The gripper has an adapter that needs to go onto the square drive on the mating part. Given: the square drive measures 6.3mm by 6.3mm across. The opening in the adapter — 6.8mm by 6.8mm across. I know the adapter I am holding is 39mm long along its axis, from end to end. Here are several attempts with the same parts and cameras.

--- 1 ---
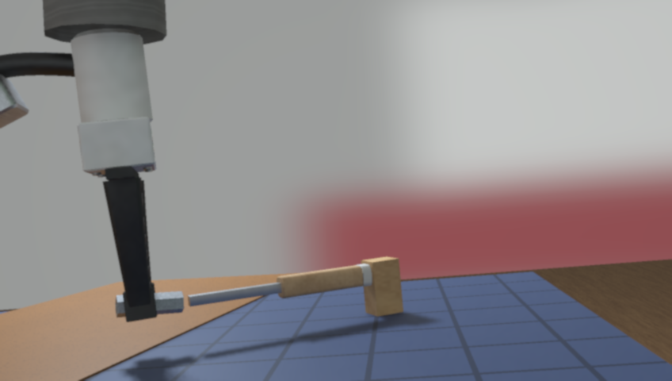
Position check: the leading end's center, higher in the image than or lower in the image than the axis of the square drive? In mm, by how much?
Higher, 0.1 mm
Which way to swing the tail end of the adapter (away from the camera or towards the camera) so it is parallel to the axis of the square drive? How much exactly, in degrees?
Away, 1.4°
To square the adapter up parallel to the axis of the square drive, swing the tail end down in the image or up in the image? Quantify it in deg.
Down, 4.4°
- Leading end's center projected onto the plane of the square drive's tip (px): [188, 300]

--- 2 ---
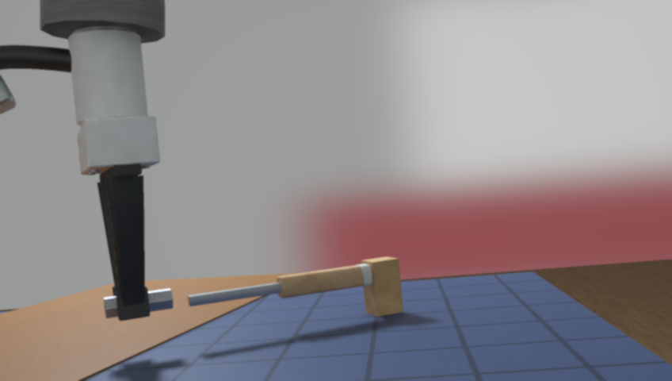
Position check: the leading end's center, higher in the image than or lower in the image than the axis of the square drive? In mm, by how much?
Higher, 3.2 mm
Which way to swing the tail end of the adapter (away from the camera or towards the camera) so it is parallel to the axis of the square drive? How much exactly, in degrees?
0.0°
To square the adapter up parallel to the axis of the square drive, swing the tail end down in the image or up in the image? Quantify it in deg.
0.0°
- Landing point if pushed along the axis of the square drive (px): [188, 295]

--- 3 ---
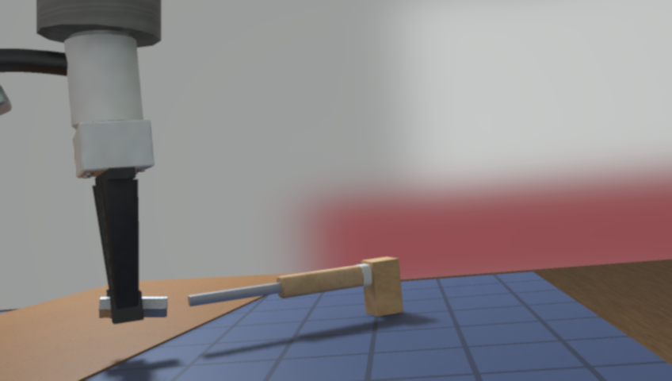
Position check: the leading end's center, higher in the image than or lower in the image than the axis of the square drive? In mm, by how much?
Lower, 1.6 mm
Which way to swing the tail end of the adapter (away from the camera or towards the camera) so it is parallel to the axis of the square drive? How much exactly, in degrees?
Towards, 9.8°
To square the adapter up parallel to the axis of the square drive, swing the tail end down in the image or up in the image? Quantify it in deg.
Down, 8.1°
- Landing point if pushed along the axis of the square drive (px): [189, 303]
